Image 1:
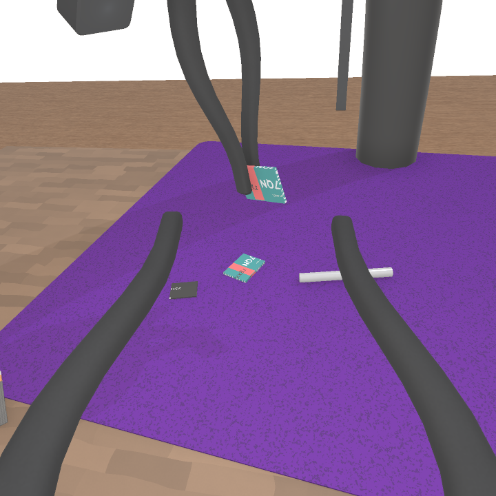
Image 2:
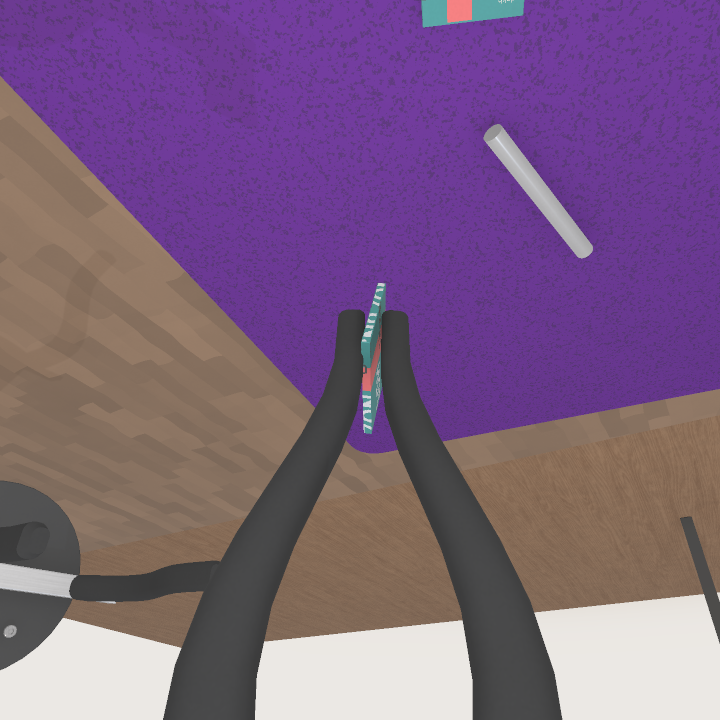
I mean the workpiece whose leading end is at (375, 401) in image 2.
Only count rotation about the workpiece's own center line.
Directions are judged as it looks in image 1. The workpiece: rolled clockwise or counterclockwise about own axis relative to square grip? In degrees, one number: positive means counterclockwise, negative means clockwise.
9
